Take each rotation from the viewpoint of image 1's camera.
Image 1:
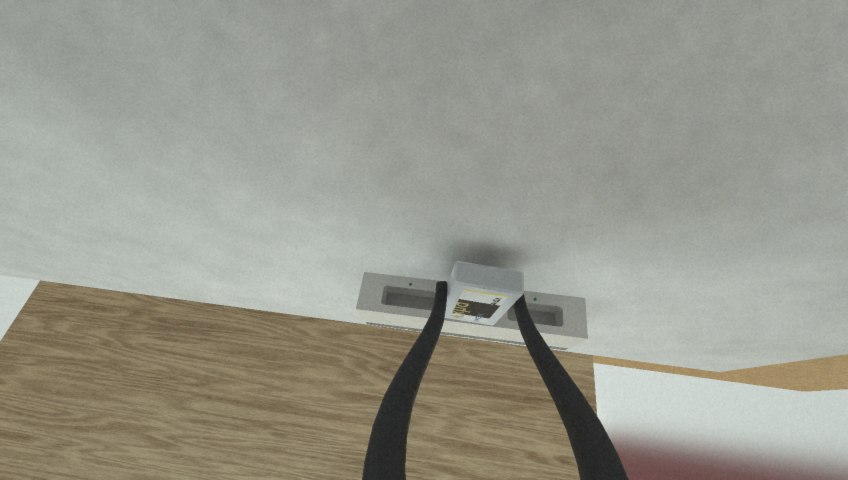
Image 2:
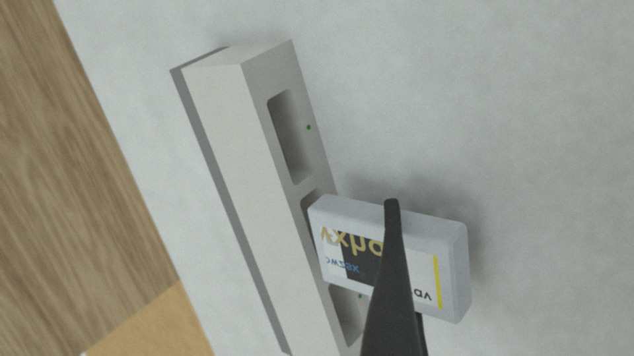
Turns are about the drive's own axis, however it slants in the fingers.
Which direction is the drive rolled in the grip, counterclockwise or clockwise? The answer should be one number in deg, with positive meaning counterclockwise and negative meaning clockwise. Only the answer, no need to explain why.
-2
